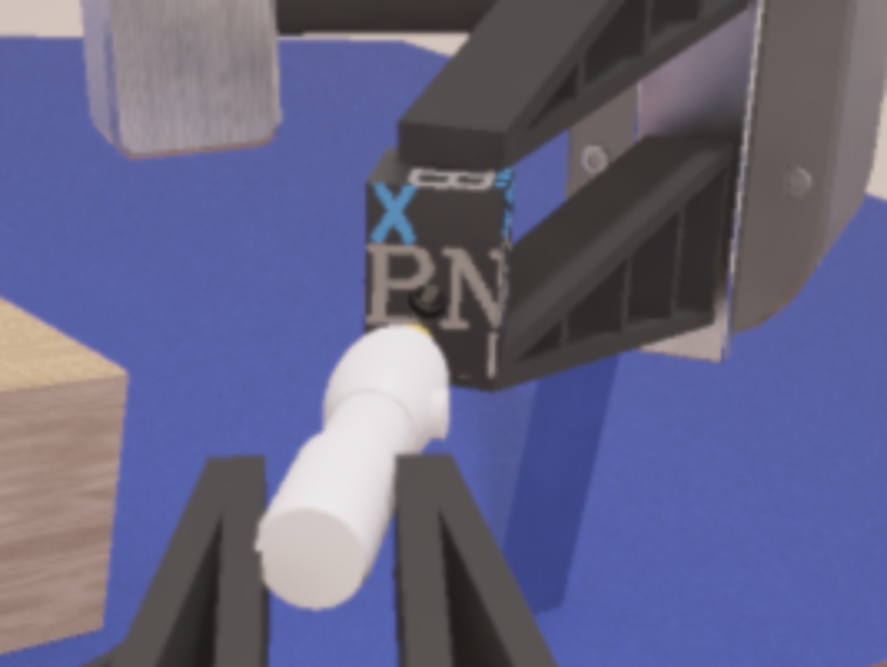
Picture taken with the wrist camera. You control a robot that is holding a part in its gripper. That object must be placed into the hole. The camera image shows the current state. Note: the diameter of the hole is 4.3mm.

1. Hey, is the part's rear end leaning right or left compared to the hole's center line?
left
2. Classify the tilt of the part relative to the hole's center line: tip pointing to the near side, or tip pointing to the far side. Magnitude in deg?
near side, 1.0°
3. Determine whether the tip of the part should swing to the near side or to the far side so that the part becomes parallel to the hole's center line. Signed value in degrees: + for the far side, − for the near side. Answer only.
+1.0
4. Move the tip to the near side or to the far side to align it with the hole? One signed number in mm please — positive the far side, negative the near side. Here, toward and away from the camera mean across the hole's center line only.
+5.1
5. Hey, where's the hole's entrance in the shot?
(426, 303)
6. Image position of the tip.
(412, 343)
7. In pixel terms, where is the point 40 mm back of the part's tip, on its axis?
(328, 520)
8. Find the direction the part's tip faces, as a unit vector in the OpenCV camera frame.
[0.18, -0.45, 0.87]
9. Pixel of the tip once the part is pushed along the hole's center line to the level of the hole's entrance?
(443, 260)
